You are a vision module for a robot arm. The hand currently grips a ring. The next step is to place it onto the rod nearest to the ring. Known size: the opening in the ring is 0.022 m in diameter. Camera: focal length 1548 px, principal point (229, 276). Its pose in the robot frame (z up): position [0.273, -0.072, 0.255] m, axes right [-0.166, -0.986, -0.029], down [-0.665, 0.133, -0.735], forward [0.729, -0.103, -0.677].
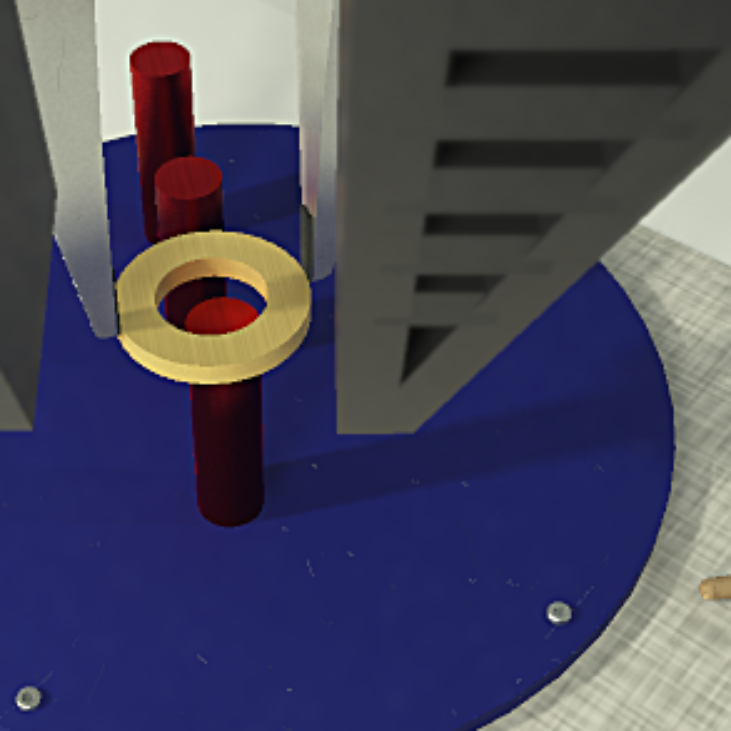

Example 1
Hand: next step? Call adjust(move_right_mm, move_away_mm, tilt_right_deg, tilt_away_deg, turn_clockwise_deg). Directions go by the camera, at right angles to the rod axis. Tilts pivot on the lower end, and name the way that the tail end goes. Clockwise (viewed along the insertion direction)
adjust(1.9, 1.3, 0, 0, 0)
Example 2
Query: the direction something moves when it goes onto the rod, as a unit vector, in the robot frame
[0.00, 0.00, -1.00]
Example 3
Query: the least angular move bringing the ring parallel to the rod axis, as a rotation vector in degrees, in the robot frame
[0, 0, 0]
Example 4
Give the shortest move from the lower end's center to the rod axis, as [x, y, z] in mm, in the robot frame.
[1.0, -2.0, 0.0]
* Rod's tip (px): (222, 323)
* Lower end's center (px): (212, 314)
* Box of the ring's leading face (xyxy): [115, 249, 310, 384]
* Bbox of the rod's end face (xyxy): [185, 297, 260, 349]
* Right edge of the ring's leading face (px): (310, 309)
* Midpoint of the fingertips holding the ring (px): (212, 302)
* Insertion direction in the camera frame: [0.03, 0.74, 0.68]
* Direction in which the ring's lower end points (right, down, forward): [0.03, 0.74, 0.67]
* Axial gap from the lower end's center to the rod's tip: 3.8 mm
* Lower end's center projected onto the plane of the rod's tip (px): (213, 328)
